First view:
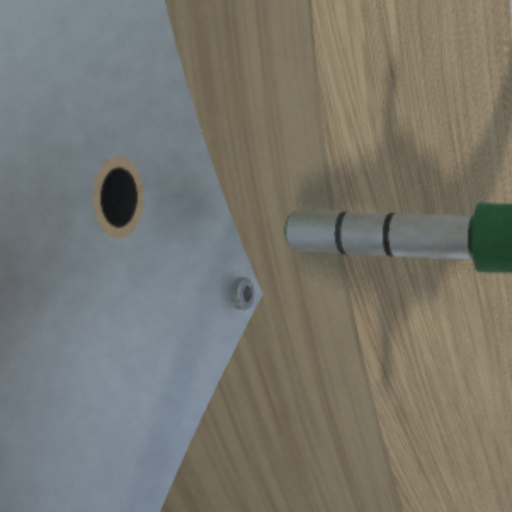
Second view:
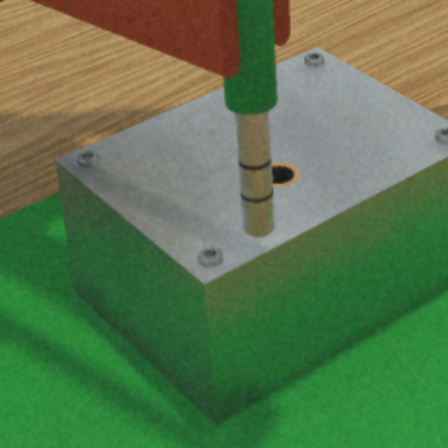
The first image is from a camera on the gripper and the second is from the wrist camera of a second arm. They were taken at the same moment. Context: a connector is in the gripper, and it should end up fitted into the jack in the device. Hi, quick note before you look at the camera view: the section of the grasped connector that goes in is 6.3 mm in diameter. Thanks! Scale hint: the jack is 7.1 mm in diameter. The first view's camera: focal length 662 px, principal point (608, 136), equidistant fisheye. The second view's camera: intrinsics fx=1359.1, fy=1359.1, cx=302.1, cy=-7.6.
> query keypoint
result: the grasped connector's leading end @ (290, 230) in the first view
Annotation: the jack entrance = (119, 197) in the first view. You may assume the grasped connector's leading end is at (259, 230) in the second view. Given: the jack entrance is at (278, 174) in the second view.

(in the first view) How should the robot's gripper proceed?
Shift the connector 2.8 mm up in the image and 31.0 mm closer to the camera. Then push it straight in.
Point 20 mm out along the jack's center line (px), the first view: (255, 205)
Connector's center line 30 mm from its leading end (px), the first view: (478, 237)
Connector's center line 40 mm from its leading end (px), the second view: (248, 54)
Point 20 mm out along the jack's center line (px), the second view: (274, 97)
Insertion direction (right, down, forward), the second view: [0.03, 0.89, 0.45]
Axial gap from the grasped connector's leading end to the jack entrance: 8.3 mm
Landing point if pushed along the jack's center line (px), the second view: (261, 264)
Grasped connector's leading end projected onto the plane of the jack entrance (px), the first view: (246, 227)
